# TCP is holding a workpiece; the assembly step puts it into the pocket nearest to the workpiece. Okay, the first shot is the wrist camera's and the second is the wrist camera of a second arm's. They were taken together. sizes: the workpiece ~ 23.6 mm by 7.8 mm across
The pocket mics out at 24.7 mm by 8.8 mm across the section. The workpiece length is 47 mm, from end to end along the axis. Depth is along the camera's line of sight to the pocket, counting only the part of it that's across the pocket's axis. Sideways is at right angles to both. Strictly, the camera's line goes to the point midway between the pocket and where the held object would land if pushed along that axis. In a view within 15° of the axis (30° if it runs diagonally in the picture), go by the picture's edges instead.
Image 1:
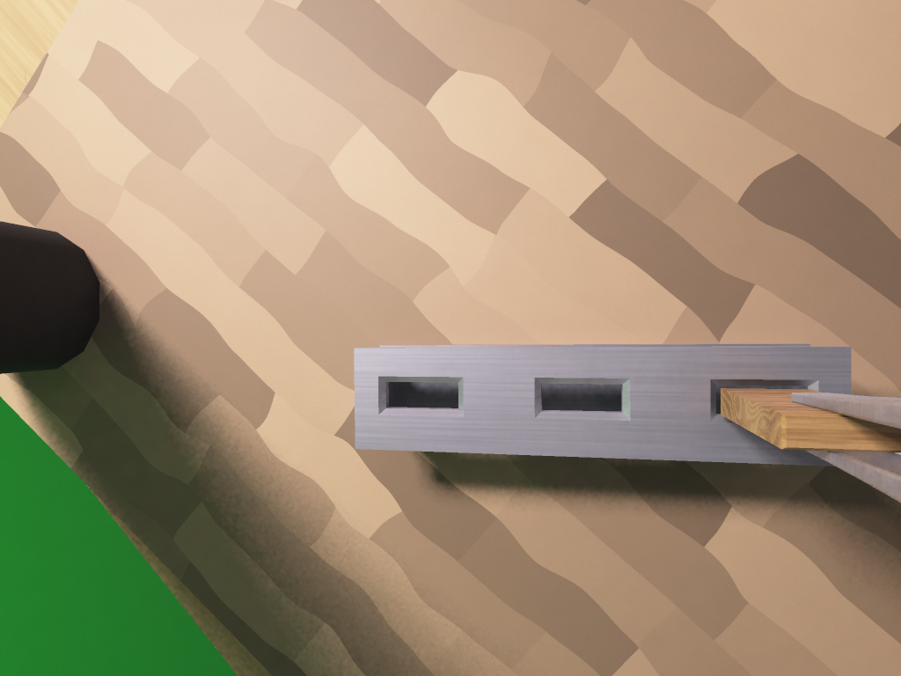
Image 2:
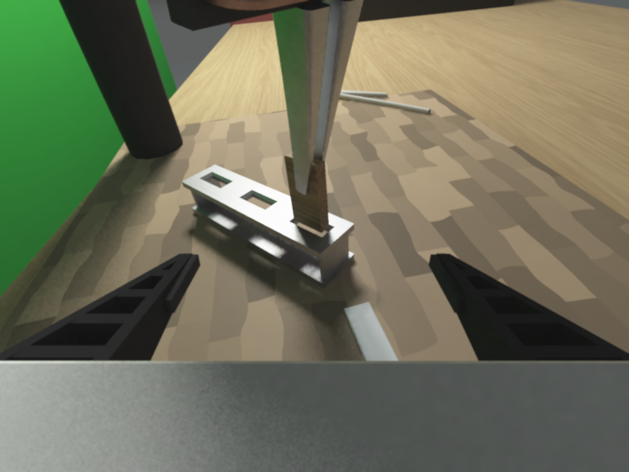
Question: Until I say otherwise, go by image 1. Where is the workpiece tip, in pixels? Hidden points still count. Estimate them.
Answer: (763, 401)
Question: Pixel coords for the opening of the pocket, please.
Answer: (763, 401)
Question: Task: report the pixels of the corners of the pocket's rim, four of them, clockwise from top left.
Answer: (717, 386), (811, 386), (811, 417), (717, 415)
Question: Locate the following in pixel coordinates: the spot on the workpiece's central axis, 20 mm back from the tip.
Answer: (792, 412)
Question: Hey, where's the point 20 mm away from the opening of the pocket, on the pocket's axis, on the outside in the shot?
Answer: (791, 412)
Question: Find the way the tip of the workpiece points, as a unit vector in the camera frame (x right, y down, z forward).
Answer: [0.20, -0.02, 0.98]
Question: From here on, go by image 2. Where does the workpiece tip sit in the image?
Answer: (311, 223)
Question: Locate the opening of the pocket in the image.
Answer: (311, 224)
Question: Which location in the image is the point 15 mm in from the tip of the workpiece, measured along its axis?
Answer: (309, 205)
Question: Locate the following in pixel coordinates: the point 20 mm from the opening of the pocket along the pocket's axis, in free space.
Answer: (308, 198)
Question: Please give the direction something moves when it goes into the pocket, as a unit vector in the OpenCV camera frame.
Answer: [0.08, 0.76, 0.65]
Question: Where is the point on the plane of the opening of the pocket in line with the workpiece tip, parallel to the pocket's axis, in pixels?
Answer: (311, 224)
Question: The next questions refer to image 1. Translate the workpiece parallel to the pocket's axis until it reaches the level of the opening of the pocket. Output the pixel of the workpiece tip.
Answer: (763, 401)
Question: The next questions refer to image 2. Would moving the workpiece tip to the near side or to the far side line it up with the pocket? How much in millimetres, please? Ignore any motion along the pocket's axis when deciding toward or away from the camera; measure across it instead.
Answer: 0.0 mm
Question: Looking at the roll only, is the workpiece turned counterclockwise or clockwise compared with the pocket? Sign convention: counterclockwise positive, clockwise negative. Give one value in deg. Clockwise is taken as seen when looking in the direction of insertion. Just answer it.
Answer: 0
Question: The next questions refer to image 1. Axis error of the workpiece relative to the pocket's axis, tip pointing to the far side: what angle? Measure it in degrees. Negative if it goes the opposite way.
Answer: 0
